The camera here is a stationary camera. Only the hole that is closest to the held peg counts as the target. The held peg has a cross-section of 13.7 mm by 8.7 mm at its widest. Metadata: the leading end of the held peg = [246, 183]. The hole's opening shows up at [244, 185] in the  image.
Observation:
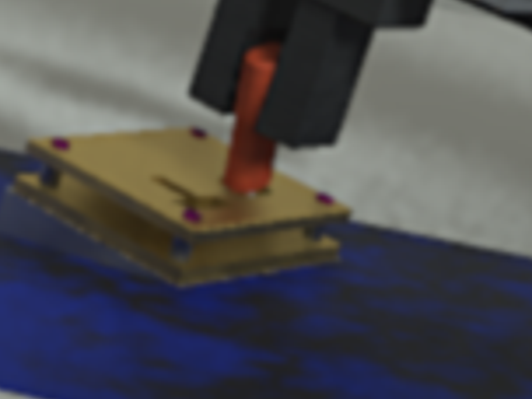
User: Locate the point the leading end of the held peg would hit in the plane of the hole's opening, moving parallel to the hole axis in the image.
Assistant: [244, 190]
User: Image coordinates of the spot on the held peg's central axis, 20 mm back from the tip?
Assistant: [260, 110]
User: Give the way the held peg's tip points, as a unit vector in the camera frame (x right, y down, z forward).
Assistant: [-0.14, 0.92, 0.37]
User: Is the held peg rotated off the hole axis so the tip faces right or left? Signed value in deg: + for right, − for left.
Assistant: 7
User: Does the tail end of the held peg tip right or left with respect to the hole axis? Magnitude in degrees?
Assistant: left, 7°
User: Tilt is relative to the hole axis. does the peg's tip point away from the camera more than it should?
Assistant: yes
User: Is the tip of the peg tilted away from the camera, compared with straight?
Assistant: Yes
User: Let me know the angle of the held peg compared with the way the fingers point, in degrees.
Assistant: 16°
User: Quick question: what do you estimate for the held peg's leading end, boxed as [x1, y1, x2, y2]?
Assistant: [225, 172, 267, 194]
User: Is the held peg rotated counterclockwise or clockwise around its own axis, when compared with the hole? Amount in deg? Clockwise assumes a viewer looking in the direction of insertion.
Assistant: Unclear from this view: probably between 8° clockwise and 21° counterclockwise. A closer look or another angle would help.
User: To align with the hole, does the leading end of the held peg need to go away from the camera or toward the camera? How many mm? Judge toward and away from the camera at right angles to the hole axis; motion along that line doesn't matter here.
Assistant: Unclear from this view: somewhere between 5.0 mm toward and 8.0 mm away. A closer look or another angle would help.
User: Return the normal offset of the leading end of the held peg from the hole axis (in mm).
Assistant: 3.8 mm
